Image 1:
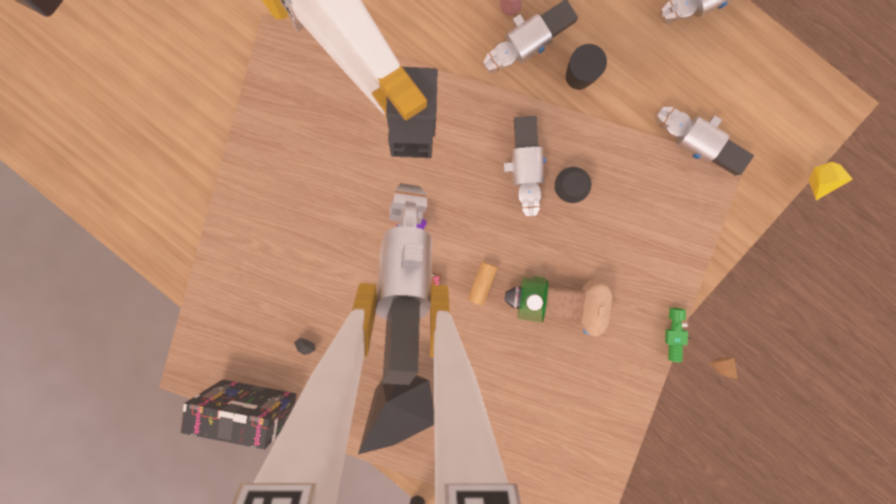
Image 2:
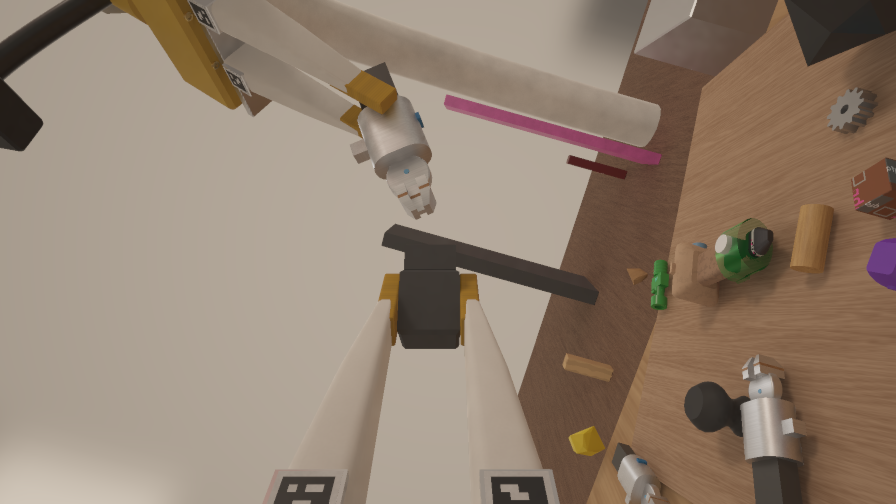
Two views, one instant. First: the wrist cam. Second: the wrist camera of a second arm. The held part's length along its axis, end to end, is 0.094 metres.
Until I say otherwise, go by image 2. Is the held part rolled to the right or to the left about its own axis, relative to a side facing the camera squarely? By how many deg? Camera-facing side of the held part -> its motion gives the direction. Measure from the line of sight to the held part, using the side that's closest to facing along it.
left, 3°
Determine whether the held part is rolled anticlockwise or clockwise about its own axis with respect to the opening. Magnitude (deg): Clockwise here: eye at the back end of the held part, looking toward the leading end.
clockwise, 11°
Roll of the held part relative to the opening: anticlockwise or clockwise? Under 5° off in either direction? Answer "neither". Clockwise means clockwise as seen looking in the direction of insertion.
clockwise
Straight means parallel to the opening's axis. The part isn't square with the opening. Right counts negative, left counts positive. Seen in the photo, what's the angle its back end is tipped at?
19°
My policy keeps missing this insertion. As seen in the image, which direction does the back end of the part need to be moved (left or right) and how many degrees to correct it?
Right, 19 degrees
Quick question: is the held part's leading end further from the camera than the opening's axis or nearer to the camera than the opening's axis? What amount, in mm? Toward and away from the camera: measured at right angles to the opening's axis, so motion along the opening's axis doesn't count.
0.0 mm
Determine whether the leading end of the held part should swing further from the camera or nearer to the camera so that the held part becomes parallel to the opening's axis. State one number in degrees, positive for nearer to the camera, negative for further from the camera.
-1
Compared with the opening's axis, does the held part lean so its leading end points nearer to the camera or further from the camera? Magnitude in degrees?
nearer, 1°
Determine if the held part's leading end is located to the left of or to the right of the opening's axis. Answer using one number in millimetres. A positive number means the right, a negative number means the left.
-4.6
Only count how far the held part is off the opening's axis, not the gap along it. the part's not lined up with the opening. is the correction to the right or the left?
to the right
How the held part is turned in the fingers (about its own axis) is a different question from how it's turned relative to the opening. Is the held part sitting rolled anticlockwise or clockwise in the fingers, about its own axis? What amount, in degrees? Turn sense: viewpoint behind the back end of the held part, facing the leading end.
clockwise, 11°
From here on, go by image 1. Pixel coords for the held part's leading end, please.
(408, 190)
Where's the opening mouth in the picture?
(410, 150)
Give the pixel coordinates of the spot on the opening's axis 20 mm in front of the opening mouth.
(409, 187)
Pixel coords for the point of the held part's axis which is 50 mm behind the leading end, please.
(404, 280)
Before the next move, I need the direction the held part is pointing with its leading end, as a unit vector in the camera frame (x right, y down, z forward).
[0.00, -0.87, 0.49]
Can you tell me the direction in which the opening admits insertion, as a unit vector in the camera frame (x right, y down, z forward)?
[0.02, -0.98, 0.17]
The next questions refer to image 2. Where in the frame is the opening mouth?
(431, 255)
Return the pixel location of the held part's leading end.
(422, 212)
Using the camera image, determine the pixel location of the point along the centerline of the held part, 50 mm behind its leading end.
(392, 134)
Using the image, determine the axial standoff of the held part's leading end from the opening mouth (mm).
22.7 mm
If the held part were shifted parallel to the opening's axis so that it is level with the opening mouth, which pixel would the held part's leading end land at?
(421, 255)
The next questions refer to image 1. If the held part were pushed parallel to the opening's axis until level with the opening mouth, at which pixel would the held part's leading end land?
(410, 146)
